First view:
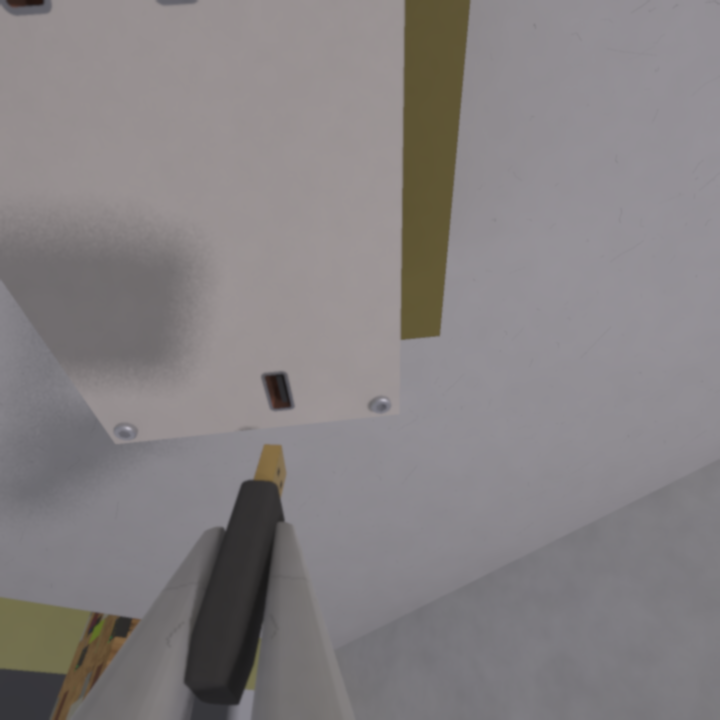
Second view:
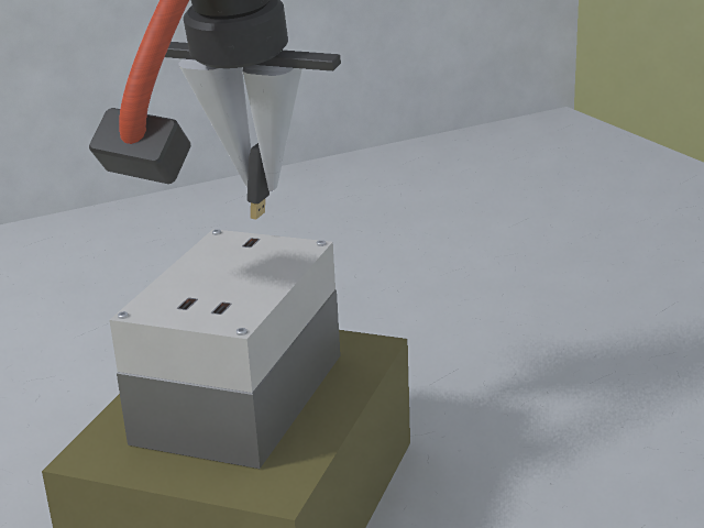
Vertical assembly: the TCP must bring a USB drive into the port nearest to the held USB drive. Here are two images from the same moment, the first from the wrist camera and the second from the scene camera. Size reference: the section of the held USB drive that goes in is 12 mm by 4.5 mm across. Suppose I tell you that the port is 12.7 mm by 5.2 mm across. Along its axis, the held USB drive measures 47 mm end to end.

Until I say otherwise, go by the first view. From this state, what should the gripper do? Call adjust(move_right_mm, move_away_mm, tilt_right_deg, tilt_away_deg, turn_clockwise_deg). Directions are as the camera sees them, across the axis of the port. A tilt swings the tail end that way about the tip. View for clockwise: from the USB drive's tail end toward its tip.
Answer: adjust(-0.9, -9.7, 8, -1, -4)

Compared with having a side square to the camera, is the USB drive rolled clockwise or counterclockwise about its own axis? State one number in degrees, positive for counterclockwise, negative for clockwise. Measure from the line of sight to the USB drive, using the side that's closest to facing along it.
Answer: 16.1
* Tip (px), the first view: (275, 459)
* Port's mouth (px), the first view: (278, 391)
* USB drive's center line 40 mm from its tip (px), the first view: (226, 643)
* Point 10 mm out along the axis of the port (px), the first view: (275, 419)
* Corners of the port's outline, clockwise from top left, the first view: (263, 375), (284, 373), (292, 407), (273, 409)
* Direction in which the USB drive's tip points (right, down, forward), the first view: [0.05, -0.62, 0.78]
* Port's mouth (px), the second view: (250, 242)
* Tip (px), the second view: (257, 215)
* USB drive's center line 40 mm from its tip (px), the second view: (260, 156)
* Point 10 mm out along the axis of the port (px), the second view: (249, 228)
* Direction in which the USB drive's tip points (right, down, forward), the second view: [-0.08, 0.87, 0.48]
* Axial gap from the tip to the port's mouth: 15 mm
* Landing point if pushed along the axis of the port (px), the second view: (259, 236)
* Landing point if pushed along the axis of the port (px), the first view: (279, 416)
